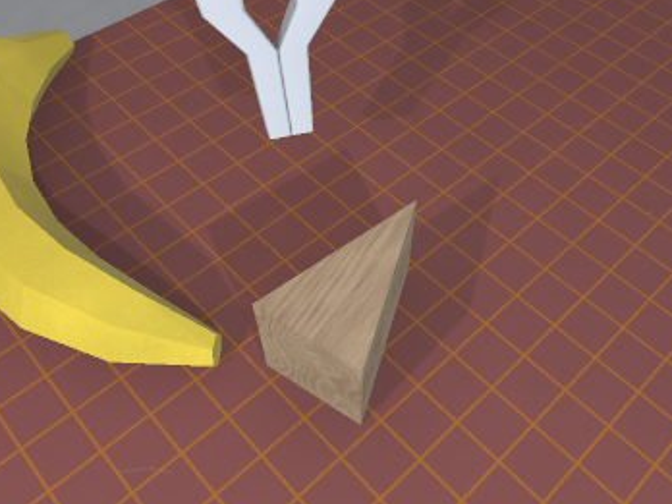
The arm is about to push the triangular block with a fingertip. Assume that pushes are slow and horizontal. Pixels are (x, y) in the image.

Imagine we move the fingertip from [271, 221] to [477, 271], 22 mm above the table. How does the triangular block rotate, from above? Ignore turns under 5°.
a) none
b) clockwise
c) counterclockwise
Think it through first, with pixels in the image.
In the image, it goes mostly right.
The center of mass is at [347, 319]. Projected to the push's height, it's at [347, 312].
The push's line passes above the center of mass.
Pushing right, above the center of mass, turns it clockwise.
Answer: b
